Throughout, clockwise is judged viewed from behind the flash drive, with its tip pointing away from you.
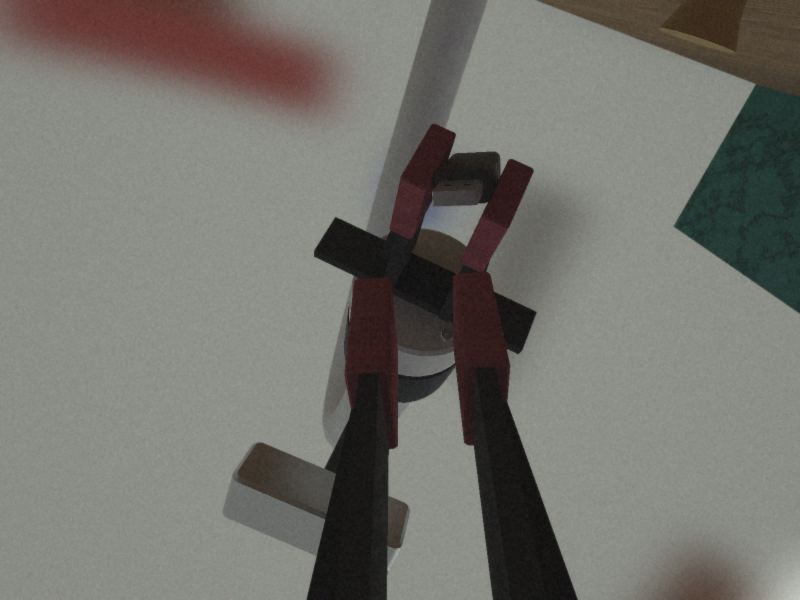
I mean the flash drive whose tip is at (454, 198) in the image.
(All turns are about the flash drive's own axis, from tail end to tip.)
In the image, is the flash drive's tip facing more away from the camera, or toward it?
Toward
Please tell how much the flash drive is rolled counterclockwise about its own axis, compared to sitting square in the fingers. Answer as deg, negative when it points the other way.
-26.9
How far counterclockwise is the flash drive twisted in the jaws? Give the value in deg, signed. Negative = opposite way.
-26.9
